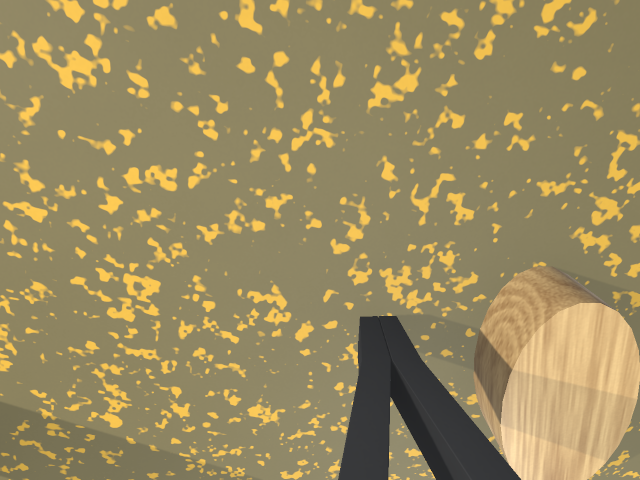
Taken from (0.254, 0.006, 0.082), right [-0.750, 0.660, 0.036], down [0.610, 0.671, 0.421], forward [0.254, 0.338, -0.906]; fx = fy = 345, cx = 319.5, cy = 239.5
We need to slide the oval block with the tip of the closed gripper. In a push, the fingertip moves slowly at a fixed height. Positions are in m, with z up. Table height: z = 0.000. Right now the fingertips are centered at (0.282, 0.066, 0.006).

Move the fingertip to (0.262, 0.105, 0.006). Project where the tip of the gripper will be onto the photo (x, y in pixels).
(508, 370)

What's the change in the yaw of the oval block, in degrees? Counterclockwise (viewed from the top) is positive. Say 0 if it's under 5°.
0
